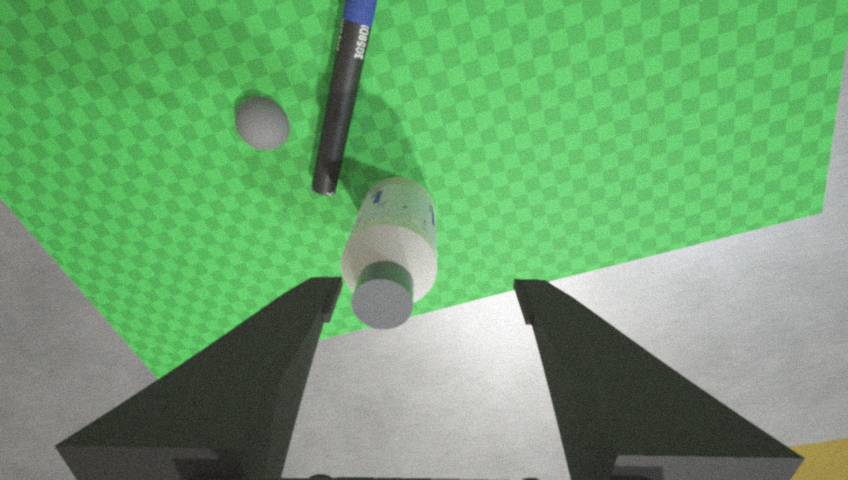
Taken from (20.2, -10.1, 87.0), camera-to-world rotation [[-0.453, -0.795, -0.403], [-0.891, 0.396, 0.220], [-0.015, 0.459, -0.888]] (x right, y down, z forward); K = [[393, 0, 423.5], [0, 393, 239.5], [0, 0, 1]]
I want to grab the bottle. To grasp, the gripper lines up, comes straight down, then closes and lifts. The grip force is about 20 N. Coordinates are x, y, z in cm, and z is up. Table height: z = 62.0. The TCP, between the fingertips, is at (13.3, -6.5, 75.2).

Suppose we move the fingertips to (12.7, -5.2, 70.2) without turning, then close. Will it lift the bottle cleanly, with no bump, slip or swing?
No.

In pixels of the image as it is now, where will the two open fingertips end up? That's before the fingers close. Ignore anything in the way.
(345, 243) and (471, 244)

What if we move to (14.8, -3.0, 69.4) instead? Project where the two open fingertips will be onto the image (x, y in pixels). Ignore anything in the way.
(288, 219) and (411, 220)

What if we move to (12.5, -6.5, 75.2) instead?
(354, 297) and (521, 299)
